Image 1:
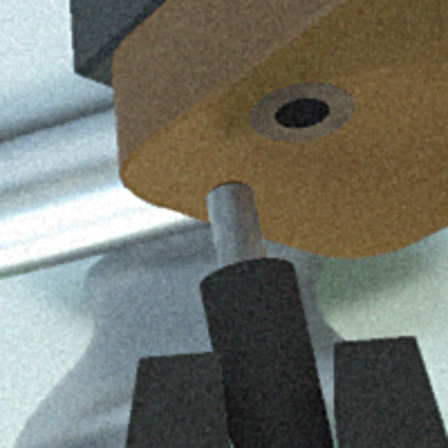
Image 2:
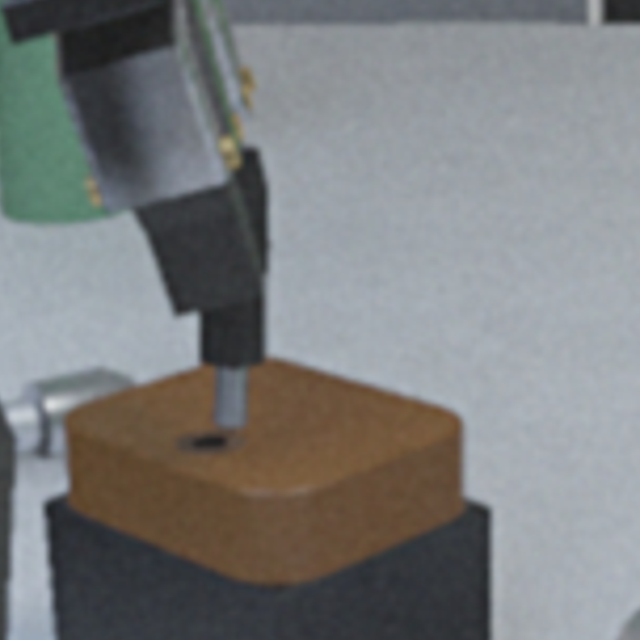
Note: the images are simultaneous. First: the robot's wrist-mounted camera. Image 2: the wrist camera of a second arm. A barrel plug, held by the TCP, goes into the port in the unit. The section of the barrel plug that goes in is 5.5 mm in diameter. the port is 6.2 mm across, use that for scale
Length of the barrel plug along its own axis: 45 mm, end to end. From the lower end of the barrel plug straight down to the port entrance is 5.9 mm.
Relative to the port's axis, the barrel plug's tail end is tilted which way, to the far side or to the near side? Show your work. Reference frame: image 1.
If it were straight, the barrel plug would be seen about 62° from end-on
It's seen about 66° from end-on
Its tail end leans 66 - 62 = 4° to the far side, so its tip points to the near side
So: Far side

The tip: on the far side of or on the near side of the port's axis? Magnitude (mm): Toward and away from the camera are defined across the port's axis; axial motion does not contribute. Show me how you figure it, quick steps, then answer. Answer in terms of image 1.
Image 1: tip at (227, 188), port at (302, 113)
Image 2: tip at (230, 427), port at (210, 442)
Let g be the gap along the axis, d the offset away from image 1's camera, and s the offset to the right in image 1
s ≈ -9.3 mm
In image 1 it looks 6.9 mm out along the axis: 0.86 g + 0.51 d + 0.02 s = 6.9
In image 2 it looks 3.3 mm across the axis (right is positive): 1.0 d + 0.07 s = 3.3
Solving: g = 5.9 mm, d = 4.0 mm
So: Far side, 4.0 mm

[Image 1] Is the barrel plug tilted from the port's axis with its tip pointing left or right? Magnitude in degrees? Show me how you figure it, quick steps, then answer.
Tip at (227, 188)
30 mm back along its center line: (281, 440)
If it were straight, that would be at (253, 441)
The difference has a component of 27.6 px right
At about 9.3 px/mm, that's 27.6 / 9.3 = 3.0 mm
Its tail end leans asin(3.0 / 30) = 6° that way, so its tip points left
So: Left, 6 deg

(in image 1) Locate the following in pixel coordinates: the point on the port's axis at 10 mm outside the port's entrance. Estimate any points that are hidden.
(312, 194)

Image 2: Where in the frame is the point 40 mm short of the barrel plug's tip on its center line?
(235, 179)

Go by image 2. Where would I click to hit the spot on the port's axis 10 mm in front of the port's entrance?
(207, 385)

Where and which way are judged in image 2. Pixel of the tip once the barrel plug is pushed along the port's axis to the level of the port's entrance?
(231, 462)

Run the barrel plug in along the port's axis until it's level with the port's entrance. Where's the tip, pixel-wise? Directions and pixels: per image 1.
(223, 142)

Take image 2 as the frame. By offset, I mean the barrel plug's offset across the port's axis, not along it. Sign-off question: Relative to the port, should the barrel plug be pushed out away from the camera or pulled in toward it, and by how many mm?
Out away from the camera, 9.5 mm

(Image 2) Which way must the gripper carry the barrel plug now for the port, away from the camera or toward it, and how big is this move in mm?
Away from the camera, 9.5 mm.

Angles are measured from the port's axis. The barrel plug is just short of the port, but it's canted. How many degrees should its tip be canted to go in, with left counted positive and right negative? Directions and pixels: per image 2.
-4°

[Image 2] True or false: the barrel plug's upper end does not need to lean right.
true
